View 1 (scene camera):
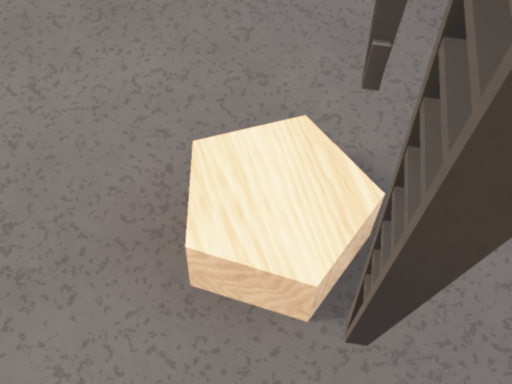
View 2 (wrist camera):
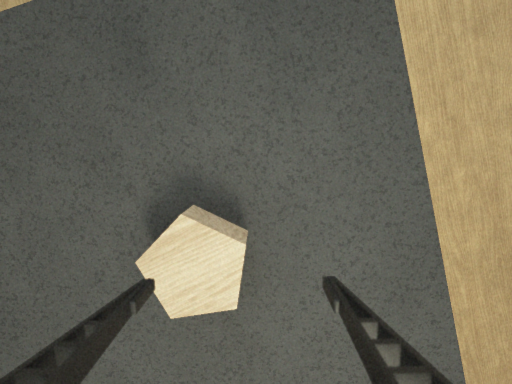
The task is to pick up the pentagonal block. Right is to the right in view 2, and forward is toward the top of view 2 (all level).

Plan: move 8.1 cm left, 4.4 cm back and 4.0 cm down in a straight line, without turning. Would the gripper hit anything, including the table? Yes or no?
No
